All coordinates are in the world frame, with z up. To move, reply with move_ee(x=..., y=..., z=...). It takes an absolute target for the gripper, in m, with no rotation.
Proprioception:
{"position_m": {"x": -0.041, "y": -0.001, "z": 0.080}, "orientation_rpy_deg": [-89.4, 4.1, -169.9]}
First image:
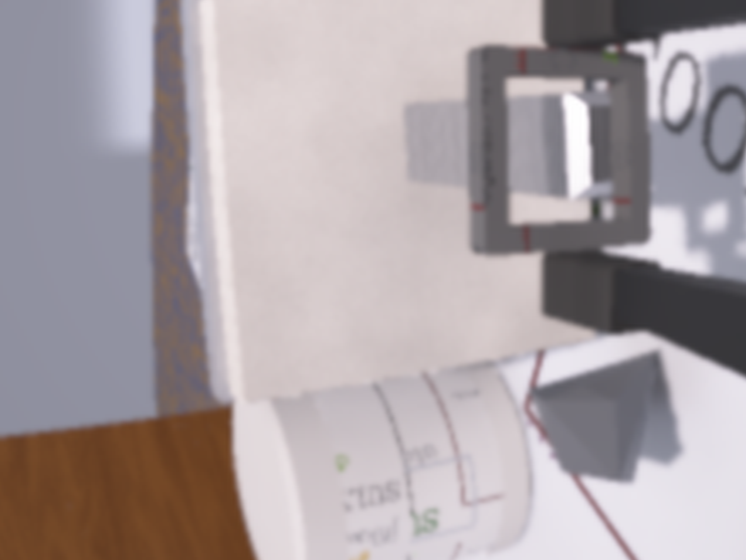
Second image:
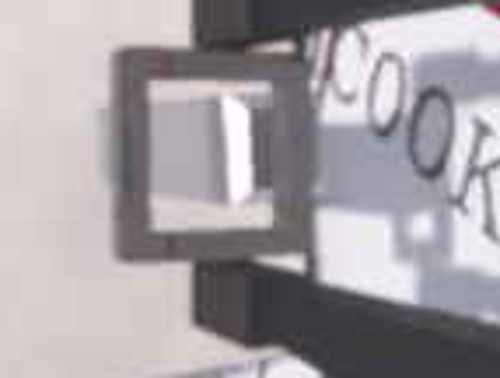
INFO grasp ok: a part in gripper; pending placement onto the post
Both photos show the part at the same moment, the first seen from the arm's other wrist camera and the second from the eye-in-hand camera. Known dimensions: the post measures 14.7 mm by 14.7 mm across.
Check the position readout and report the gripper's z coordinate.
0.080

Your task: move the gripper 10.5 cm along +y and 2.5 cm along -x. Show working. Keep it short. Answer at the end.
Now at {"x": -0.041, "y": -0.001, "z": 0.080}
Move by {"x": -0.025, "y": 0.105, "z": 0.000}
x: -0.041 - 0.025 = -0.066
y: -0.001 + 0.105 = 0.104
z: 0.080 + 0.000 = 0.080
So: move_ee(x=-0.066, y=0.104, z=0.080)

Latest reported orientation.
[-89.4, 4.1, -169.9]
